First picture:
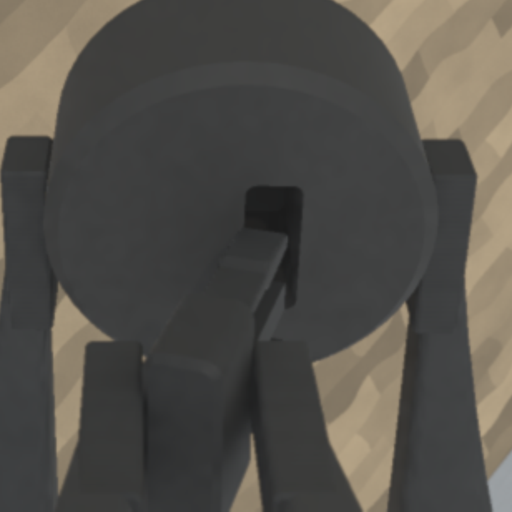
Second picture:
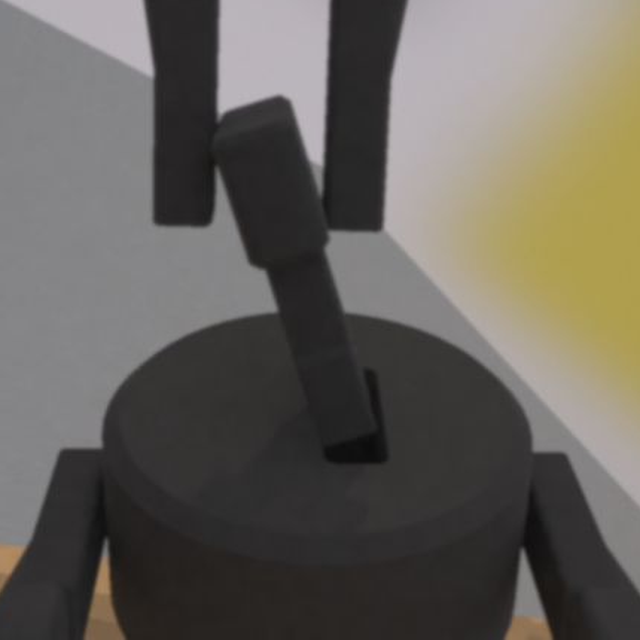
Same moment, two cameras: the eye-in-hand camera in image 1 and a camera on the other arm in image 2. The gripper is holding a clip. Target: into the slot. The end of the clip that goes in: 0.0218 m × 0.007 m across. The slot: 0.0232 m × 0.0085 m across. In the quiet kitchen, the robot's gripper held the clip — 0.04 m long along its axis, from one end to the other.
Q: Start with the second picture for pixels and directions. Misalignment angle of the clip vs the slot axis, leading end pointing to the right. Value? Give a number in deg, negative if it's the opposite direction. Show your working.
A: Leading end at (344, 408)
30 mm back along its center line: (276, 194)
If it were straight, that would be at (352, 197)
The difference has a component of 78.2 px to the left
At about 8.13 px/mm, that's 78.2 / 8.13 = 9.6 mm
Its tail end leans asin(9.6 / 30) = 19° that way, so its leading end points to the right
So: 19
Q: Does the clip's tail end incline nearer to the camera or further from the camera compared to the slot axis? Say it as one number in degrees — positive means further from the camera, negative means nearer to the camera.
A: 9
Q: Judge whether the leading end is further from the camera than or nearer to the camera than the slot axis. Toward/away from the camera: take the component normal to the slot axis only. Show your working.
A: The second picture: leading end at (344, 408), slot at (351, 412)
The first picture: leading end at (262, 290), slot at (271, 249)
Let g be the gap along the axis, d the offset away from the second picture's camera, and s the offset to the right in the second picture
s ≈ -1.0 mm
In the second picture it looks 0.5 mm out along the axis: 0.83 g + 0.55 d = 0.5
In the first picture it looks 5.8 mm out along the axis: 0.64 g - 0.76 d + 0.16 s = 5.8
Solving: g = 3.7 mm, d = -4.7 mm
So: nearer
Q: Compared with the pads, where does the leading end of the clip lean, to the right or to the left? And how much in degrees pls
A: right, 19 deg
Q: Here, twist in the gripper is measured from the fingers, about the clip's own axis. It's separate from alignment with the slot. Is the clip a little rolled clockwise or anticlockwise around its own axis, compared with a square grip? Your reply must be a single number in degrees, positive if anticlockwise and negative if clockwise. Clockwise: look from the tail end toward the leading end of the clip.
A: 0
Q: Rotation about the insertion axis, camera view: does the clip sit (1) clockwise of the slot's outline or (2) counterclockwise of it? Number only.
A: 2
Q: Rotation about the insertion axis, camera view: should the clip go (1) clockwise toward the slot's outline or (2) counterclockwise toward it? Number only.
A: 1
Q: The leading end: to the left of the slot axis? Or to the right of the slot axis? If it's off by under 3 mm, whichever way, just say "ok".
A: ok
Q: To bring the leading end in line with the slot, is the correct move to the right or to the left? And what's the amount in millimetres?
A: right, 1.0 mm
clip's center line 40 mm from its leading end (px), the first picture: (180, 452)
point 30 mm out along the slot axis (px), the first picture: (287, 400)
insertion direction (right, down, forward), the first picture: [0.01, -0.49, 0.87]
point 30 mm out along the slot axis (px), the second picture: (360, 210)
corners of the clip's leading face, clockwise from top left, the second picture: (315, 388), (363, 374), (376, 431), (321, 447)
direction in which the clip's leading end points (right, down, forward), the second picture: [0.29, 0.93, 0.20]
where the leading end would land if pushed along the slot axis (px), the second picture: (343, 432)
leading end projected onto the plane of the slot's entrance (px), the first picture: (260, 273)
